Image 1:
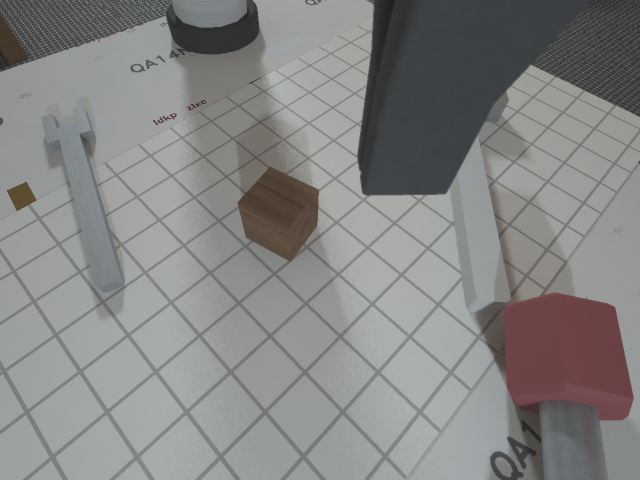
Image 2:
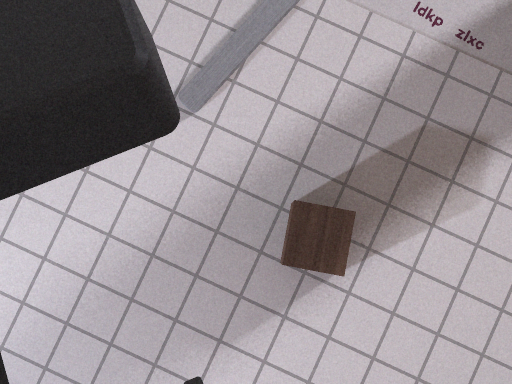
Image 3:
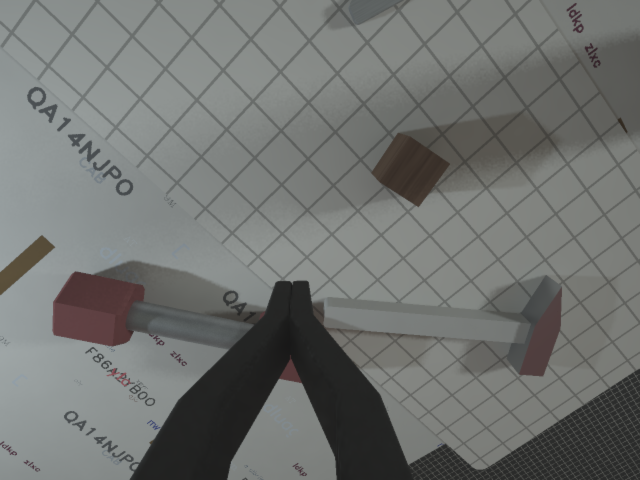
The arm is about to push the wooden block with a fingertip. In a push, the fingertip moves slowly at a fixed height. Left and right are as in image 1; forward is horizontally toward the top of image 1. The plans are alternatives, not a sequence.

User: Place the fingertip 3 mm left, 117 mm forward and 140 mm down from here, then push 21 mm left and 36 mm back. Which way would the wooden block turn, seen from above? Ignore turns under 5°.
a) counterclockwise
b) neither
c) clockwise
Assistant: c

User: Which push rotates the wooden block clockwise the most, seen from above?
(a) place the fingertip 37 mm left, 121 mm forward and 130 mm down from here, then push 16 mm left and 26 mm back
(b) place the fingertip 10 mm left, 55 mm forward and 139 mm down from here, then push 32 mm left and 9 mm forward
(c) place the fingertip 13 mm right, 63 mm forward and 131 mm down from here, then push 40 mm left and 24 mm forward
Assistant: (b)

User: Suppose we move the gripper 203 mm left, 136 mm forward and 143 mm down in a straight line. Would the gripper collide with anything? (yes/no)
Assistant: yes

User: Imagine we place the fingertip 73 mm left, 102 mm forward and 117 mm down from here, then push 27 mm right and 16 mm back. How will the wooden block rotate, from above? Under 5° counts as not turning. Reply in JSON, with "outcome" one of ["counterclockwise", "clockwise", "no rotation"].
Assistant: {"outcome": "clockwise"}

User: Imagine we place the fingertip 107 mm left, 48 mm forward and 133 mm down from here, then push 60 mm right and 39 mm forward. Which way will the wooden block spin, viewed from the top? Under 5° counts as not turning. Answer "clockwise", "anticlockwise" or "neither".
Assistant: clockwise

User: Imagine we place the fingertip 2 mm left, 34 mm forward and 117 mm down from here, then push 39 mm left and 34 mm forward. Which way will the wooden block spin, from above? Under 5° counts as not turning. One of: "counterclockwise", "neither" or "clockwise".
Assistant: clockwise
